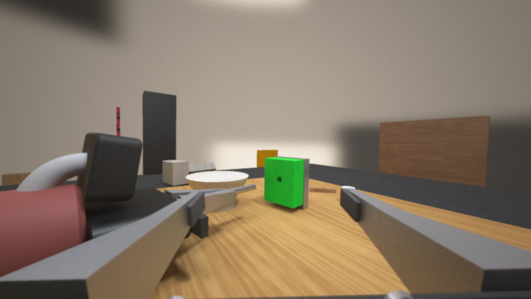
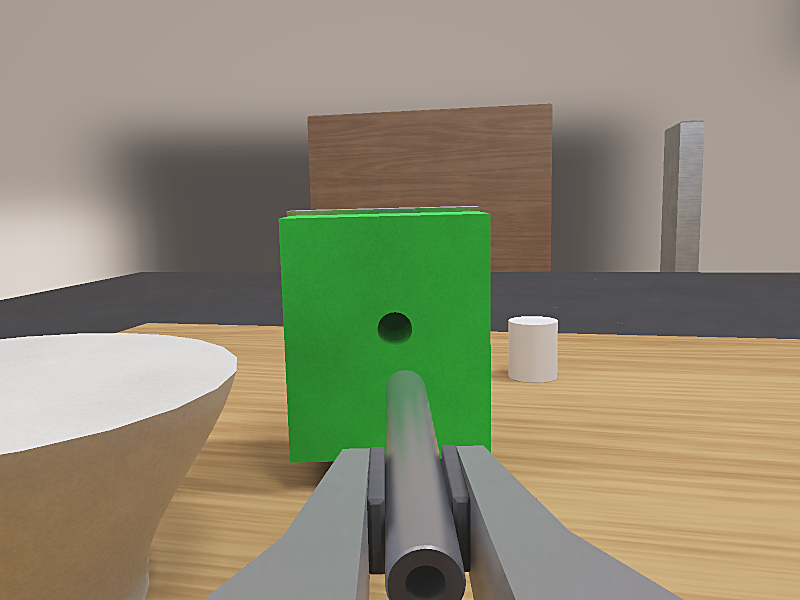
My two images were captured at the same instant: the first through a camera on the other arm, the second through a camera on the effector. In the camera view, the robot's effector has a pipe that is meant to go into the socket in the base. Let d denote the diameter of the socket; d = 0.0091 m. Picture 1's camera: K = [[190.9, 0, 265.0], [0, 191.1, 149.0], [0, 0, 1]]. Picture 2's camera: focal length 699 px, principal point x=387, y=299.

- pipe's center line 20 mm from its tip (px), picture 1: x=242, y=189
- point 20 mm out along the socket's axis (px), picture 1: x=270, y=181
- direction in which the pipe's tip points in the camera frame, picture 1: [0.67, -0.02, 0.75]
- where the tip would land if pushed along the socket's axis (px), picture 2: x=399, y=334
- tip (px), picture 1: x=254, y=186
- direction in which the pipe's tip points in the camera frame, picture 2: [0.00, -0.15, 0.99]
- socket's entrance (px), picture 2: x=394, y=329
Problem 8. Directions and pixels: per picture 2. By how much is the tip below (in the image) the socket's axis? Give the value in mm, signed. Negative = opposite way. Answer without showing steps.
+1.5
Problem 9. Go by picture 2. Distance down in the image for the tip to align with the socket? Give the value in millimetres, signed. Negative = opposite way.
-1.5
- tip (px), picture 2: x=405, y=390
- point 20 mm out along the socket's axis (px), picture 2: x=396, y=345
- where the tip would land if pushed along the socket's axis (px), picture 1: x=280, y=180
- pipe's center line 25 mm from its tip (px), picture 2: x=410, y=435
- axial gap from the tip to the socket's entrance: 52.8 mm
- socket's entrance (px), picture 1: x=279, y=179
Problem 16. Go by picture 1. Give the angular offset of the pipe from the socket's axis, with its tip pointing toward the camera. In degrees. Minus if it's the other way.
0
